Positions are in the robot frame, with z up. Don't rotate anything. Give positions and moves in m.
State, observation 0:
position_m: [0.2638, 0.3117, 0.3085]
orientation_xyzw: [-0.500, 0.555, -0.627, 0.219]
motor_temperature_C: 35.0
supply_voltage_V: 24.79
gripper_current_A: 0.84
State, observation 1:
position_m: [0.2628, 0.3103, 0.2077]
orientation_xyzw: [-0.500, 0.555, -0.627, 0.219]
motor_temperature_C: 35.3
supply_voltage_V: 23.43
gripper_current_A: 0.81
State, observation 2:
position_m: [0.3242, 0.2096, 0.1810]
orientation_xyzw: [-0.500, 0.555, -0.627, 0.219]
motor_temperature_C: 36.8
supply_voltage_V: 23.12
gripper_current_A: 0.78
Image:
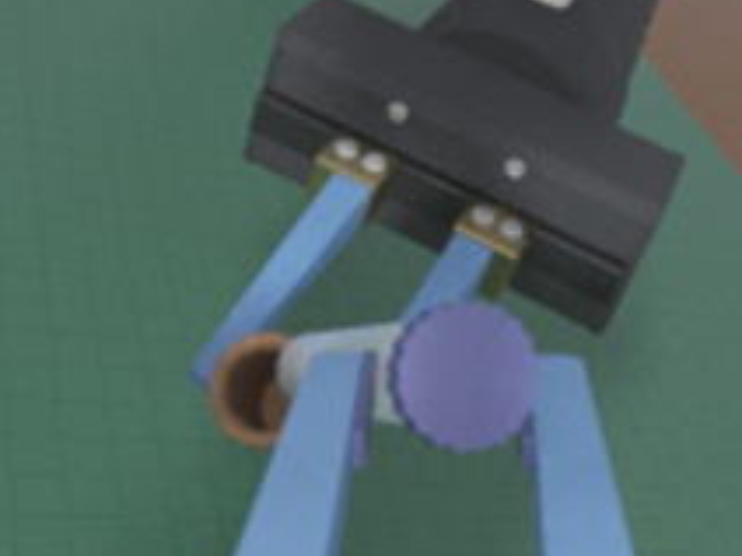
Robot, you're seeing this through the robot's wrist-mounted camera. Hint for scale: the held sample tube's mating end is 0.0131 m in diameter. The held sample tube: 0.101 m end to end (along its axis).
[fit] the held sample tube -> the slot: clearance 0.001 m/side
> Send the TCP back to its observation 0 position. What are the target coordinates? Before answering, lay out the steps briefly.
Now at [0.3242, 0.2096, 0.1810]
Move by [-0.0604, 0.1021, 0.1275]
x: 0.3242 - 0.0604 = 0.2638
y: 0.2096 + 0.1021 = 0.3117
z: 0.1810 + 0.1275 = 0.3085
Final answer: [0.2638, 0.3117, 0.3085]
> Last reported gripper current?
0.78 A
